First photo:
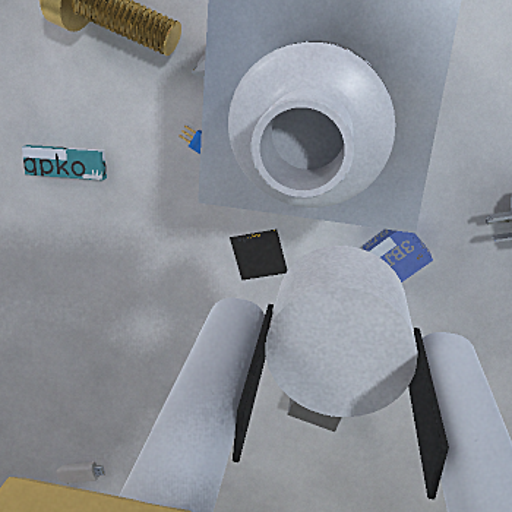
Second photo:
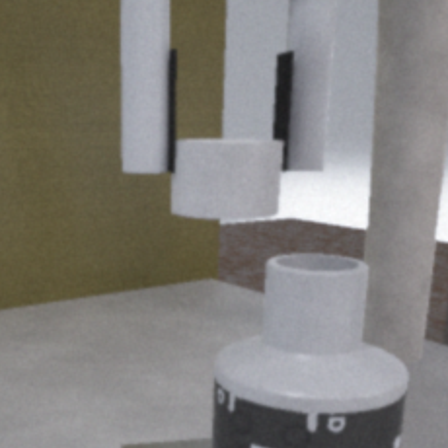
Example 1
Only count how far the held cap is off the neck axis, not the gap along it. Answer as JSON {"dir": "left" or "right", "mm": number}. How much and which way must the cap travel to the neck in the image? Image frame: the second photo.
{"dir": "right", "mm": 22.3}

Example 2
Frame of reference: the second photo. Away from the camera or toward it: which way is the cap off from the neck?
away

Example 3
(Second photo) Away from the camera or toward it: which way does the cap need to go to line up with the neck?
toward

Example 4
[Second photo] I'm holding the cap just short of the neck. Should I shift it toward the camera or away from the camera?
I should shift it toward the camera.
